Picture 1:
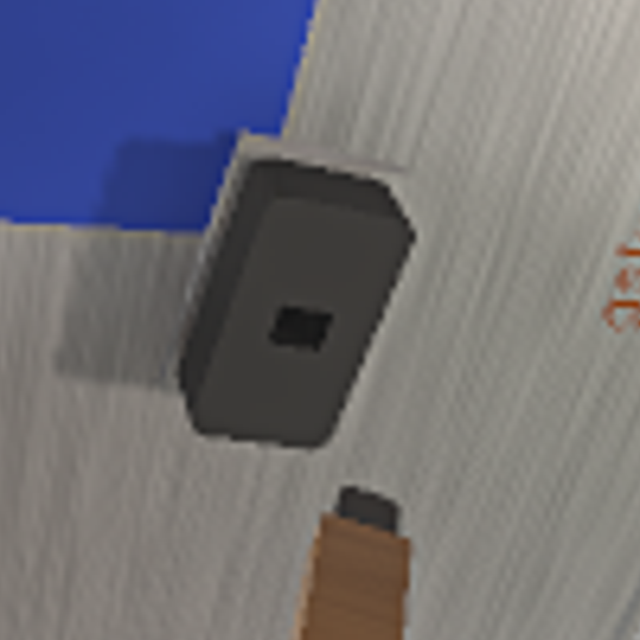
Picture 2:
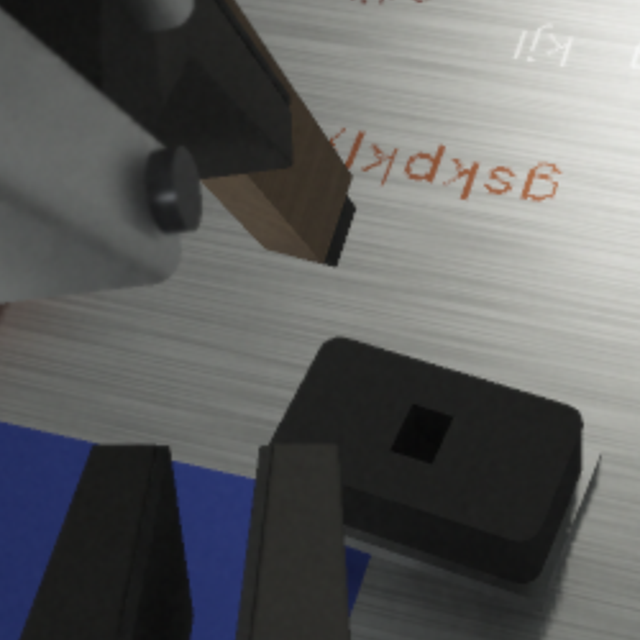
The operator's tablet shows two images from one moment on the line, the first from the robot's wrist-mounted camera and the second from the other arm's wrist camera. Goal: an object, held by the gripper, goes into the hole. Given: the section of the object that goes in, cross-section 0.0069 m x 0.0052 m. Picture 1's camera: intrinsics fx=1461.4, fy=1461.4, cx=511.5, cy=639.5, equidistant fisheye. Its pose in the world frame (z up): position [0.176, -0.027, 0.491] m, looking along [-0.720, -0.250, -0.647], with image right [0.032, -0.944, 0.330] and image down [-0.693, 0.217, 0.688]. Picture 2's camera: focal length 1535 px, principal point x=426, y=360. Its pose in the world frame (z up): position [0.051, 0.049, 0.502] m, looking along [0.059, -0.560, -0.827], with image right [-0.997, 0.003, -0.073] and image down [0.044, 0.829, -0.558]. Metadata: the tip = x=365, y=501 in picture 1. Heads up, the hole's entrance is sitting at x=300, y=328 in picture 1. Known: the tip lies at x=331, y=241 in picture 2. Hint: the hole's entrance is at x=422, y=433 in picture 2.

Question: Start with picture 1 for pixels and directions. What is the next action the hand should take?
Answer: Tilt the object's rear end 17° right and 13° to the far side, pivoting on its tip. Shift the object 0.8 mm right and 6.9 mm to the far side. Then push it straight in.

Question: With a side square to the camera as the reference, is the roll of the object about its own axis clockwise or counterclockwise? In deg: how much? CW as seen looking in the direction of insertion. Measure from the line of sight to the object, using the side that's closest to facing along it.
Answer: Unclear from this view: probably between 21° clockwise and 16° counterclockwise. A closer look or another angle would help.

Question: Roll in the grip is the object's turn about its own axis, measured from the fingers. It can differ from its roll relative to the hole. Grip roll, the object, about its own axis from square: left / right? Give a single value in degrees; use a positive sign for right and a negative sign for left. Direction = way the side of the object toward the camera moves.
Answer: 21

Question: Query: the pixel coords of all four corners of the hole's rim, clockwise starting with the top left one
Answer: x=281, y=304, x=334, y=314, x=319, y=351, x=266, y=342

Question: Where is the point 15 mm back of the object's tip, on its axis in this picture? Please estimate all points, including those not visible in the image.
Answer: x=354, y=582

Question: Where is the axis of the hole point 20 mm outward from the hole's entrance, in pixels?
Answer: x=335, y=412

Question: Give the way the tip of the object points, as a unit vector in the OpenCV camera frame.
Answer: [0.00, -0.63, 0.78]

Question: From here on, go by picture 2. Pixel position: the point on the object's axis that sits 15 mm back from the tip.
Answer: x=293, y=193

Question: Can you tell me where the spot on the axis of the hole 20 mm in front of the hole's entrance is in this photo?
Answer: x=409, y=349

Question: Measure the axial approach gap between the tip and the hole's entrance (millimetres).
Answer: 45.0

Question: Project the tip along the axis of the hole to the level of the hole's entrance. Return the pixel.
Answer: x=373, y=452

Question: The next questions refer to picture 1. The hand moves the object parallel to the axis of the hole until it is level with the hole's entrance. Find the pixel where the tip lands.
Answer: x=279, y=291

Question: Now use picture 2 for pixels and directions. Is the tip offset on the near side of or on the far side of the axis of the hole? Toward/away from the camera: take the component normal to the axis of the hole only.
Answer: Near side

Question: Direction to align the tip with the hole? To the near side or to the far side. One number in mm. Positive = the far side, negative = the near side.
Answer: 1.6
